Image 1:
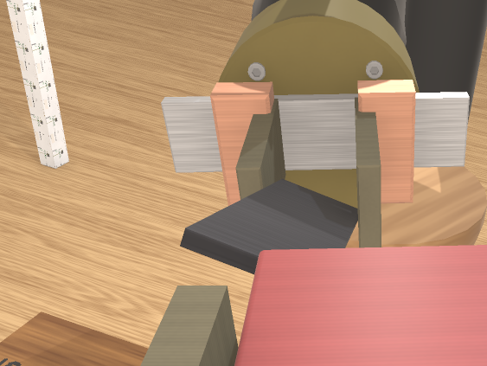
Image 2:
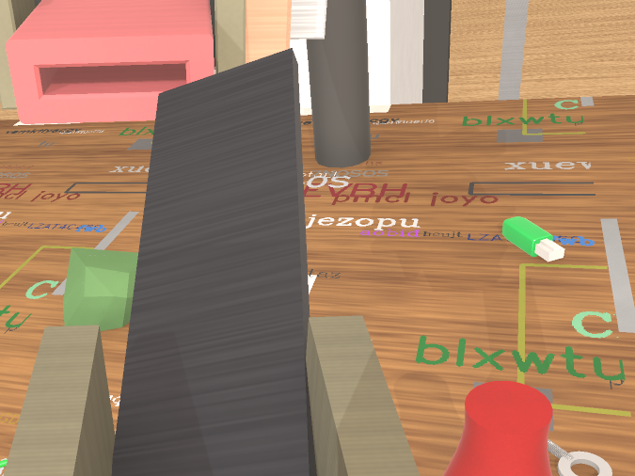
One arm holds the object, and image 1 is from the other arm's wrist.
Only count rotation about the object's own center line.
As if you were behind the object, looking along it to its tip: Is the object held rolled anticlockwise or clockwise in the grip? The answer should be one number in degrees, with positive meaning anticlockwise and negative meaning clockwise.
22

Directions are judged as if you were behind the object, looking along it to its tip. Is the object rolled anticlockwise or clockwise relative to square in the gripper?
Anticlockwise

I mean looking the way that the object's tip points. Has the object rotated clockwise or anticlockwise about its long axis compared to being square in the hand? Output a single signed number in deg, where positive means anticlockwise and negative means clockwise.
22
